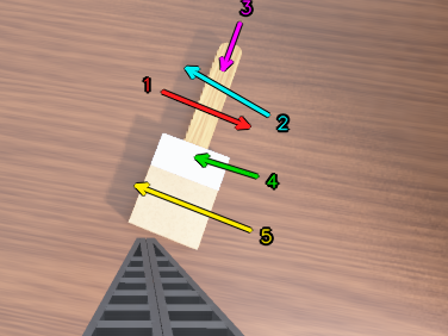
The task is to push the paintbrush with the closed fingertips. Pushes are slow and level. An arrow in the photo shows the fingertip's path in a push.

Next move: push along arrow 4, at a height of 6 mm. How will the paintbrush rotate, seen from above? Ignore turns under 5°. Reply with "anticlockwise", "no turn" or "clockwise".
no turn
